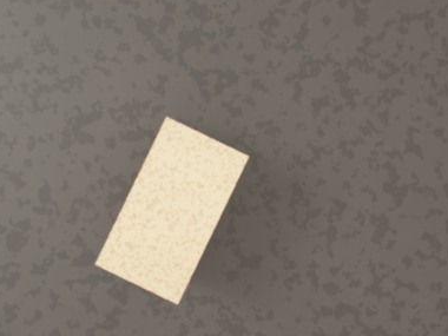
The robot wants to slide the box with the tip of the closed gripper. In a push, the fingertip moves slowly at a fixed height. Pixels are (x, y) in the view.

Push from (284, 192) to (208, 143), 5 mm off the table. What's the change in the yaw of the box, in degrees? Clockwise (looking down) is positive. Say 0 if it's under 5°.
-37
